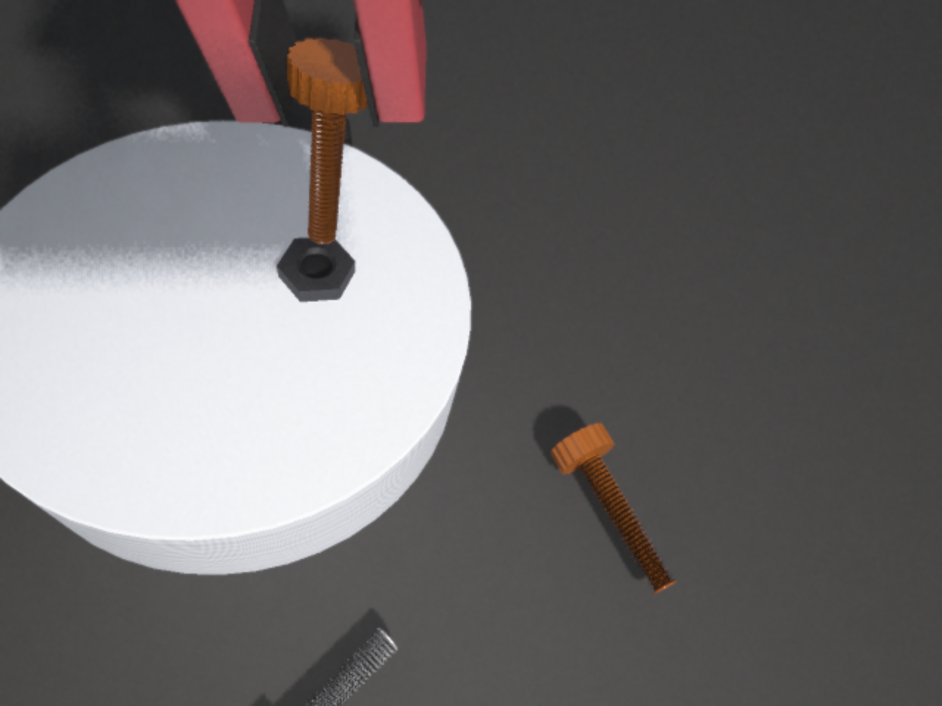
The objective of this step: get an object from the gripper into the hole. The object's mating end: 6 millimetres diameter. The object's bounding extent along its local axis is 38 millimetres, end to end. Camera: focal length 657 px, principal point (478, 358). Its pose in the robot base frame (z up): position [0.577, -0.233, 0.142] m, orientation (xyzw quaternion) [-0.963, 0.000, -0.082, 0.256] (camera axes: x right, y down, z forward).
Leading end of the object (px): (322, 235)
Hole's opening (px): (316, 263)
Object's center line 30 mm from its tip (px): (329, 105)
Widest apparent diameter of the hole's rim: 32 px
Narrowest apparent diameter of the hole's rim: 24 px
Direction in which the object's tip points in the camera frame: [-0.22, 0.62, 0.75]
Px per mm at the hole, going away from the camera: 3.7
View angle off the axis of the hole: 38°
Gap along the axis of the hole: 5.8 mm
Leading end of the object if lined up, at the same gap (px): (314, 245)
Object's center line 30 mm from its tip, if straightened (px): (313, 120)
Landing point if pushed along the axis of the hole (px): (323, 252)

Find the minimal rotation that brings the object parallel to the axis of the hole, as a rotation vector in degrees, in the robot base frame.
[9, -4, 0]

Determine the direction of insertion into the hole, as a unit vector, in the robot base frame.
[0.00, 0.00, -1.00]

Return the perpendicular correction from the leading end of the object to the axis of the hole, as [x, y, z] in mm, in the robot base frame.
[-1.2, -2.9, 0.0]

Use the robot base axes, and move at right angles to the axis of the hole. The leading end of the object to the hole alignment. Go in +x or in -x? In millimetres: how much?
-x, 1.2 mm

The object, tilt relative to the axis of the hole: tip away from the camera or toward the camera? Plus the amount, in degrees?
Toward, 8°

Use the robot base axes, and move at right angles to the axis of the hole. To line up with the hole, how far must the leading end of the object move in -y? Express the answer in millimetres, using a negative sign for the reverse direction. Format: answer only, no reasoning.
+2.9

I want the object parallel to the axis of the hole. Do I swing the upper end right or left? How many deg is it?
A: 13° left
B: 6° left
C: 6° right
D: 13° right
B

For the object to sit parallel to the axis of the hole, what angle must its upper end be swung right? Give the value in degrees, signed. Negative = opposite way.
-6

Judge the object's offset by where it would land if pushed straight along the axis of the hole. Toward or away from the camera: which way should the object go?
Toward the camera

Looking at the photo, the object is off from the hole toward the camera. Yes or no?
No
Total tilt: 10°
